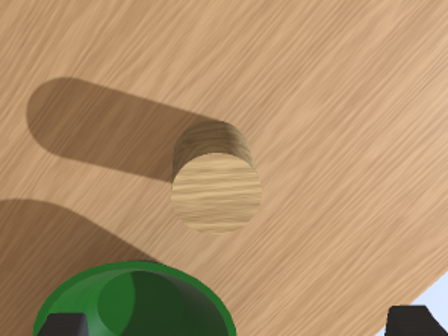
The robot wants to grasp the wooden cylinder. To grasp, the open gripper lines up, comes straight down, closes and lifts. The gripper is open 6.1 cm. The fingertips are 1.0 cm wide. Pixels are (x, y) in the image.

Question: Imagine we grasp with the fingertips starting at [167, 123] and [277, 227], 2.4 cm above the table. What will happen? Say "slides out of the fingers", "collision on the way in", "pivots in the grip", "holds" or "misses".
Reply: holds
